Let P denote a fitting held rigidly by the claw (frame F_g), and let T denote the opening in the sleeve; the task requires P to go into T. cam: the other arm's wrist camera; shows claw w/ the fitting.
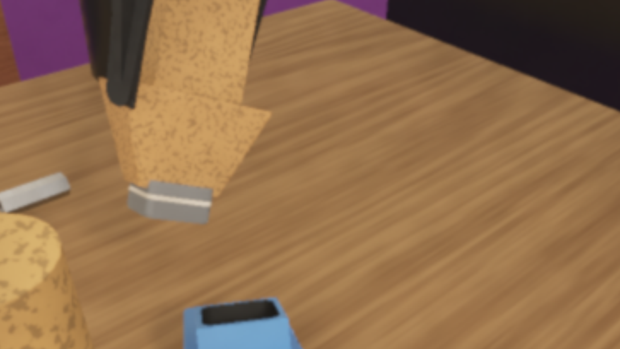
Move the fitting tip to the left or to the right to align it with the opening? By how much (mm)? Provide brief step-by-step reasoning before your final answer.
Tip at (166, 215), opening at (239, 311)
Gap along the axis ≈ 38.7 mm
Pushed straight in, it lands at (177, 311)
Its miss has a component of 61.7 px to the left
Scale that way ≈ 2.6 px/mm
Offset = 61.7 / 2.6 = 23.7 mm
Final answer: Right, 23.7 mm

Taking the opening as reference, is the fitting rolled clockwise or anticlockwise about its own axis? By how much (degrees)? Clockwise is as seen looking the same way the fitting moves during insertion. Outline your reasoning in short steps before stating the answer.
Across its tip, its midline runs from (136, 211) to (196, 218)
Matched to the opening, that would run from (134, 210) to (198, 220)
So it's rolled about 21° anticlockwise
Final answer: Anticlockwise, 21 deg

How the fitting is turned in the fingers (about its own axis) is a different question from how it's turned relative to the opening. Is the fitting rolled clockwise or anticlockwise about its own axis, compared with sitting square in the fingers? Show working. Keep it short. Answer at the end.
Across its tip, its midline runs from (136, 211) to (196, 218)
Square in the fingers, that would run from (145, 215) to (186, 215)
So it's rolled about 30° clockwise
Final answer: Clockwise
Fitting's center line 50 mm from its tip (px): (188, 86)
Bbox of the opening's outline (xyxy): [200, 298, 281, 327]
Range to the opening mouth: 26.8 cm
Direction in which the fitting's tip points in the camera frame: [-0.19, 0.97, 0.12]
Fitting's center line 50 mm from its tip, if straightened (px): (152, 83)
